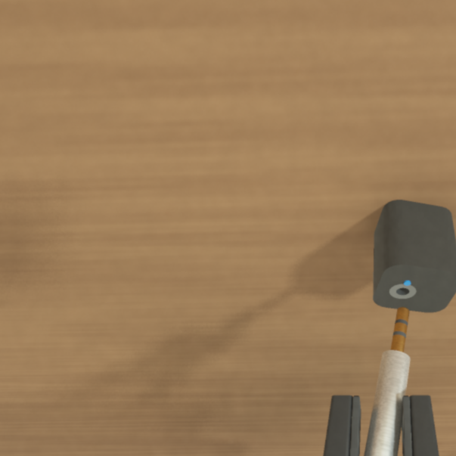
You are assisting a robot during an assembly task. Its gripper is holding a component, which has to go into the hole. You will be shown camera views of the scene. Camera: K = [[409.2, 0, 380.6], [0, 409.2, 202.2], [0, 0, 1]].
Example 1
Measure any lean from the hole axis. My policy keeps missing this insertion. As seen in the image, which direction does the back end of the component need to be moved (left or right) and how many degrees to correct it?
Right, 10 degrees
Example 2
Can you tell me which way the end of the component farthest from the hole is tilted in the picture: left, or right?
Left
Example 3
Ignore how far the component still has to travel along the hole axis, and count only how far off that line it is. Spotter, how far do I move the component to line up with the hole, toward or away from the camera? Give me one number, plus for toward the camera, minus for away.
-1.2 mm
